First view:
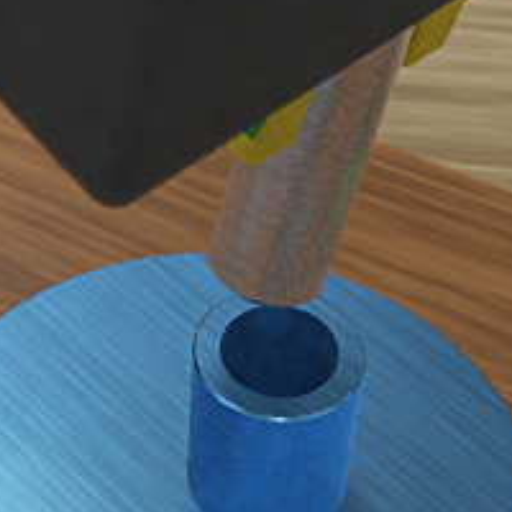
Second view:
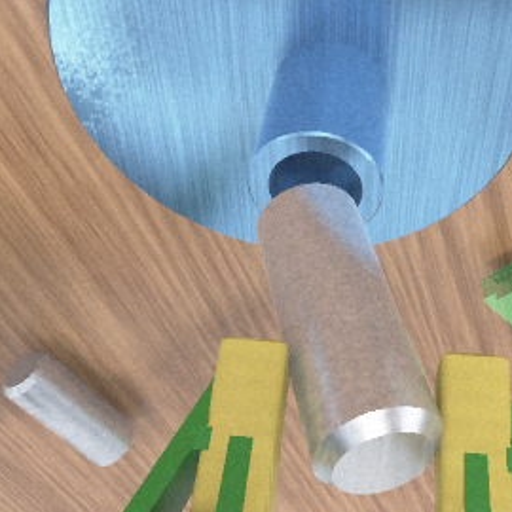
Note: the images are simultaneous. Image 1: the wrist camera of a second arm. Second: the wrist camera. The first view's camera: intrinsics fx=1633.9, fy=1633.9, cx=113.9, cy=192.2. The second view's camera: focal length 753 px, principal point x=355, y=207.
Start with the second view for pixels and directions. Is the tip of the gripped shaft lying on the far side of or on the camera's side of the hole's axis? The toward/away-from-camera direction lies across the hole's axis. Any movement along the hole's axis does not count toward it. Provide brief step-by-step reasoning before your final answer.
The second view: tip at x=305, y=216, hole at x=315, y=188
The first view: tip at x=261, y=280, hole at x=279, y=350
Let g be the gap along the axis, d the offset away from the second view's camera, and s the offset to the right in the second view
s ≈ -0.8 mm
In the second view it looks 4.2 mm out along the axis: 0.66 g + 0.75 d = 4.2
In the first view it looks 8.3 mm out along the axis: 0.64 g - 0.57 d + 0.52 s = 8.3
Solving: g = 10.4 mm, d = -3.6 mm
=> camera's side

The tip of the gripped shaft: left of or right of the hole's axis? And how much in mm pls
left, 0.8 mm

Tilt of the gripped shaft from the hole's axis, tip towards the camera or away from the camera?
away

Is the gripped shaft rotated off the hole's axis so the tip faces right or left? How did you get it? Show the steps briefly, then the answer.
Tip at x=305, y=216
30 mm back along its center line: x=358, y=382
If it were straight, that would be at x=275, y=392
The difference has a component of 79.9 px right
At about 8.63 px/mm, that's 79.9 / 8.63 = 9.3 mm
Its tail end leans asin(9.3 / 30) = 18° that way, so its tip points left
=> left
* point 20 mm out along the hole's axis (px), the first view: x=290, y=241
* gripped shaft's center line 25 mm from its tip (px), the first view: x=318, y=104
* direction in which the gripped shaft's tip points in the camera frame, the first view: [-0.21, 0.83, 0.51]
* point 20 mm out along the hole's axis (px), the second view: x=300, y=282
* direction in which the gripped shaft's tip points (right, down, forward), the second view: [-0.25, -0.63, 0.73]
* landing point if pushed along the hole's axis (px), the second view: x=313, y=171
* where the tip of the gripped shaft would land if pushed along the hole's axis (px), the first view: x=257, y=335
